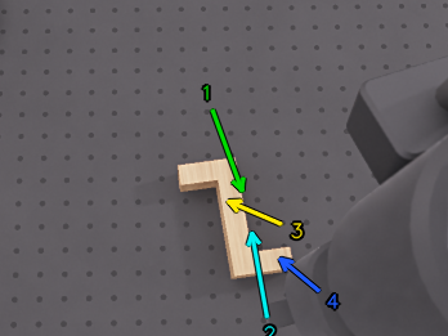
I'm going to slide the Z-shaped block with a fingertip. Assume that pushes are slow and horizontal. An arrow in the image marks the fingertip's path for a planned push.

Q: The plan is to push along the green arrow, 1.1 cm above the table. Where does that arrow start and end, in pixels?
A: From (212, 110) to (241, 190)

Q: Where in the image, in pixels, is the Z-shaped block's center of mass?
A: (233, 218)

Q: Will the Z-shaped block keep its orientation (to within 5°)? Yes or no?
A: No
